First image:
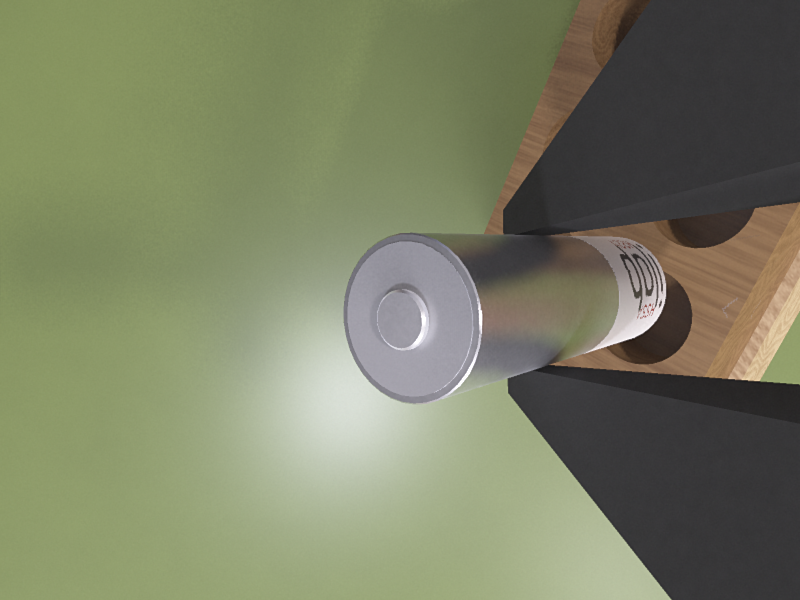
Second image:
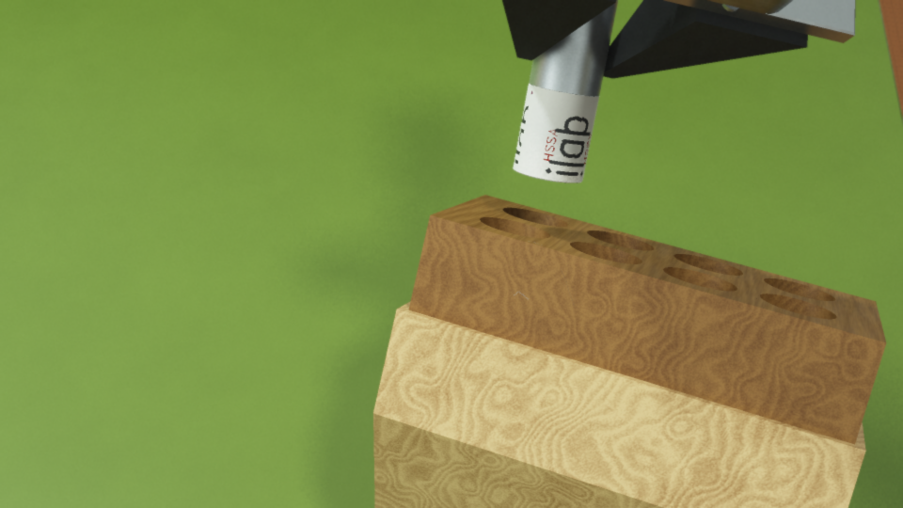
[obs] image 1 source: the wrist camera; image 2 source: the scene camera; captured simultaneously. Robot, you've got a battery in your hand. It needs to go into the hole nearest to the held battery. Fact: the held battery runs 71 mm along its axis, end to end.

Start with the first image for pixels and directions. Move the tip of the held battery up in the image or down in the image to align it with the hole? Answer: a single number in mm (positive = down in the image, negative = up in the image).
6
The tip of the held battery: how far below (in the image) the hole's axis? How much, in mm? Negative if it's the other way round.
-6
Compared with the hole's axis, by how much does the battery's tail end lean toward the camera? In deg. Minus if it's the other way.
0
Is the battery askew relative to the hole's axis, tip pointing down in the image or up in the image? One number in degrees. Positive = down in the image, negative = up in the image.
-3
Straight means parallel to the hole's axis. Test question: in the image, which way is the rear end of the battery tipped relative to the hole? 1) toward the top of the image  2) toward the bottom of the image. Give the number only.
2
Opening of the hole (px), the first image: (640, 315)
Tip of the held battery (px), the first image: (613, 289)
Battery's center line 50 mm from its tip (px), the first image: (488, 307)
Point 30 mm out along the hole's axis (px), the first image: (587, 320)
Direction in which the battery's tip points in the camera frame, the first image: [0.61, -0.07, 0.79]
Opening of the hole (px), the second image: (515, 227)
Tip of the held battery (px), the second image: (547, 175)
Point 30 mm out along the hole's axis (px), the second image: (538, 130)
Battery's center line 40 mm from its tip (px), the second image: (573, 41)
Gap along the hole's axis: 17 mm
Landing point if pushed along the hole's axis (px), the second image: (534, 231)
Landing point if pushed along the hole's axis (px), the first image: (641, 289)
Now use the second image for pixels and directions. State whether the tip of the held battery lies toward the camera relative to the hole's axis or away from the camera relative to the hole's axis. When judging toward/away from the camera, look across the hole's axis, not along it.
Away
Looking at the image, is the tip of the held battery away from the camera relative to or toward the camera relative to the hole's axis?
Away
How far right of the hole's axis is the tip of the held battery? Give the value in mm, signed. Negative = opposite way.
6
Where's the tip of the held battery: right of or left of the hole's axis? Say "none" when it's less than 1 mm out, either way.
Right
